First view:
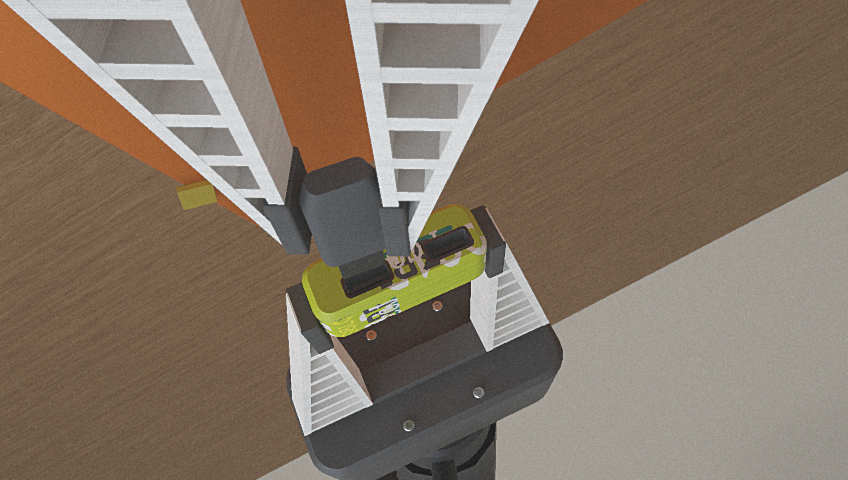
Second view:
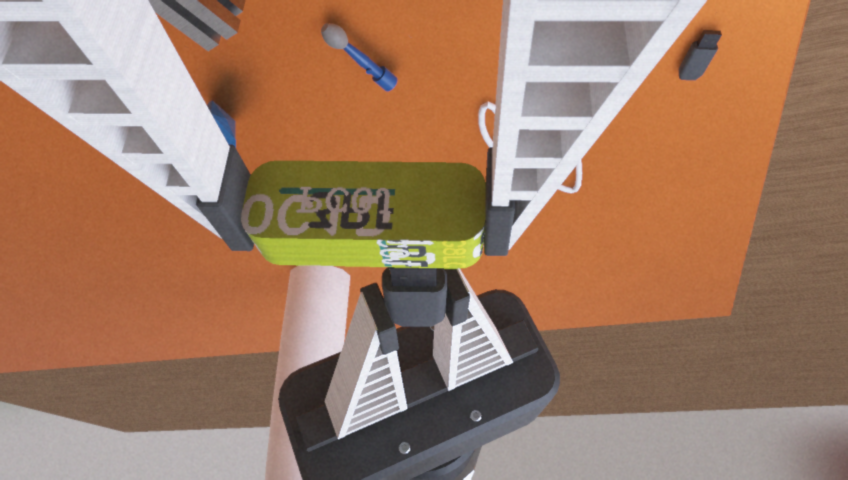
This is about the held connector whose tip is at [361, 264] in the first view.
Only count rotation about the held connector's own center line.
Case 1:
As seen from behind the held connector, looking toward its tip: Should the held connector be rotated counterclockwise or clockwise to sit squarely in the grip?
clockwise
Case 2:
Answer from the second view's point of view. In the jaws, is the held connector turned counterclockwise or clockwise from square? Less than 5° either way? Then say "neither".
clockwise
